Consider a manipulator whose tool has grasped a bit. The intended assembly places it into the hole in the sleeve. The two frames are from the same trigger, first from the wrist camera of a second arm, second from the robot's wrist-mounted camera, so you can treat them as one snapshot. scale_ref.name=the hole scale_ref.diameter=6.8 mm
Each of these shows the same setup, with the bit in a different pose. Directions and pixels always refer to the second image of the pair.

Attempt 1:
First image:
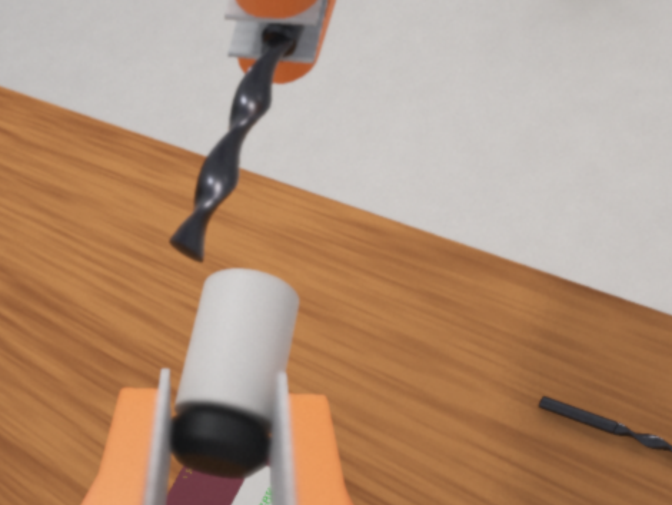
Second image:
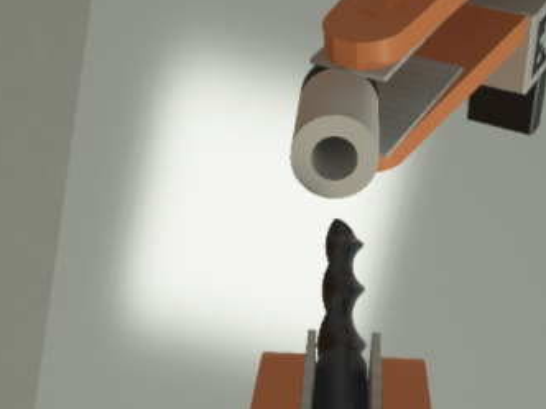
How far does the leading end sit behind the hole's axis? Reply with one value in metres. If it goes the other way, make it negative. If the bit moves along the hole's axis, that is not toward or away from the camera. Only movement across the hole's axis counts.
0.0096
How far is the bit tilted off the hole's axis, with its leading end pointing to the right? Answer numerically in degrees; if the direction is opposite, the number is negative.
0
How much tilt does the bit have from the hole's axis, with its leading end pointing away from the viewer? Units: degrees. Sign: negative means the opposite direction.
9
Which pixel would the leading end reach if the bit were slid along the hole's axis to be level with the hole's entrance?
[345, 218]

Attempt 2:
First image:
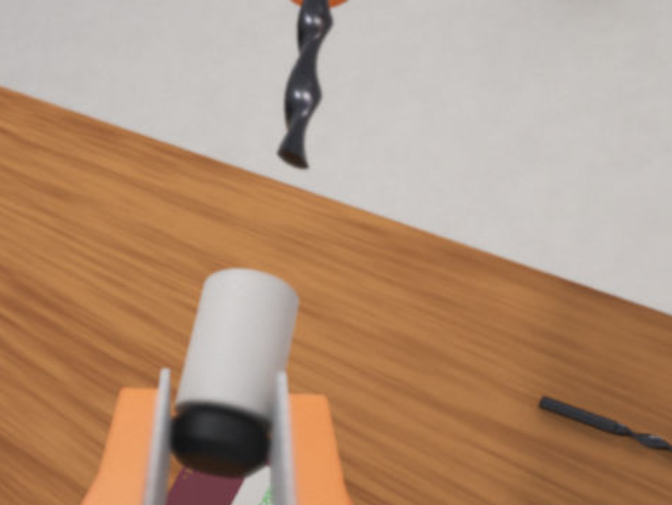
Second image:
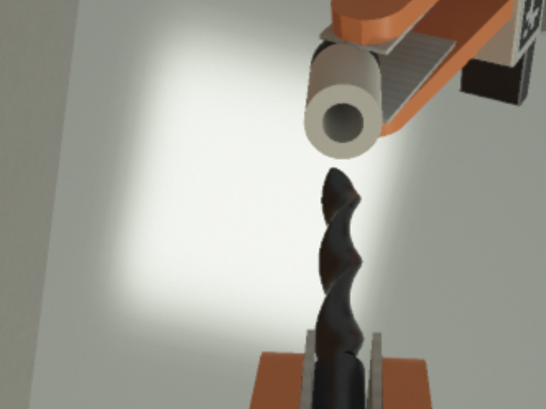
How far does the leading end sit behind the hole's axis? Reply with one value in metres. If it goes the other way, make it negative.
-0.0017
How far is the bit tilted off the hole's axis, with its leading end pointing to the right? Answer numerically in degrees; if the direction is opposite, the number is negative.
-1
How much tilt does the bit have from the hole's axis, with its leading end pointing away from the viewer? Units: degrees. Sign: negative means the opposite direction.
-2
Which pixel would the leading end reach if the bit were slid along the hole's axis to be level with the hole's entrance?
[344, 113]

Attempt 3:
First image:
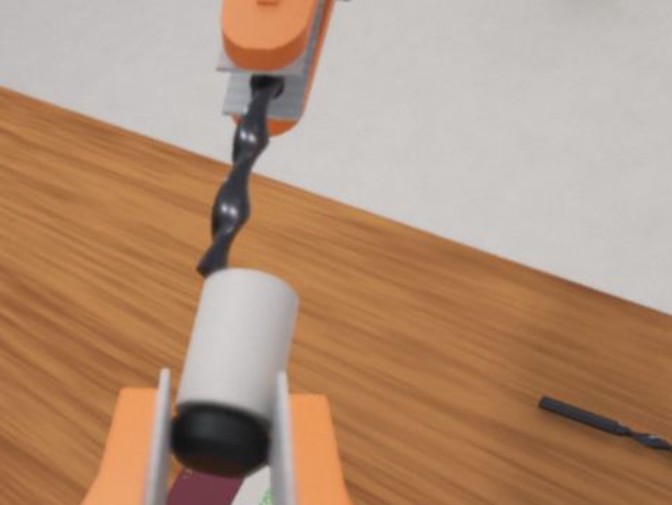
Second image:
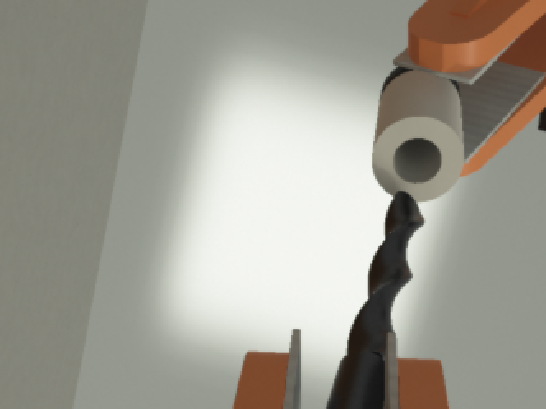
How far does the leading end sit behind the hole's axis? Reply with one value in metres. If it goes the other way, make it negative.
0.0057
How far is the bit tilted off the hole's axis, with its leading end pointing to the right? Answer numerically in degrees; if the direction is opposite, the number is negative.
6
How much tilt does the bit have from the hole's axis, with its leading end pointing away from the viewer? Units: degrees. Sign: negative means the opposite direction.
1
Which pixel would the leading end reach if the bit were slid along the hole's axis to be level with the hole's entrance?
[409, 198]
